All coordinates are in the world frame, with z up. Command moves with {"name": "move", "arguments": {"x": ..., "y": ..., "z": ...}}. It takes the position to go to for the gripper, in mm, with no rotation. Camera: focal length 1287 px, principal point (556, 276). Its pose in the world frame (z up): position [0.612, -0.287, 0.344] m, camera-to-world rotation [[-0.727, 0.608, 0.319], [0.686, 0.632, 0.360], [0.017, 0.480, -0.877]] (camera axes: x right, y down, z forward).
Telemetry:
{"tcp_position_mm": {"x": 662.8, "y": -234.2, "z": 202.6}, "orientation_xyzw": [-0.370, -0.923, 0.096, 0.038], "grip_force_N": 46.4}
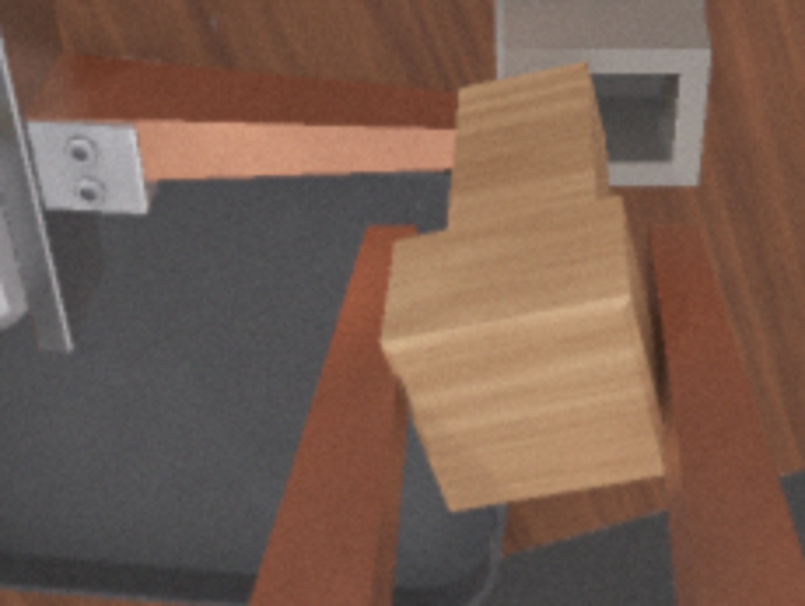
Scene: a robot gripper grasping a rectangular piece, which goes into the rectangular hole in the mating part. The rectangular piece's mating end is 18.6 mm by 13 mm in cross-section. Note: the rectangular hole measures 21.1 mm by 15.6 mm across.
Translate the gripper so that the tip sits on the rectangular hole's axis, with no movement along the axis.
{"name": "move", "arguments": {"x": 656.3, "y": -226.0, "z": 202.3}}
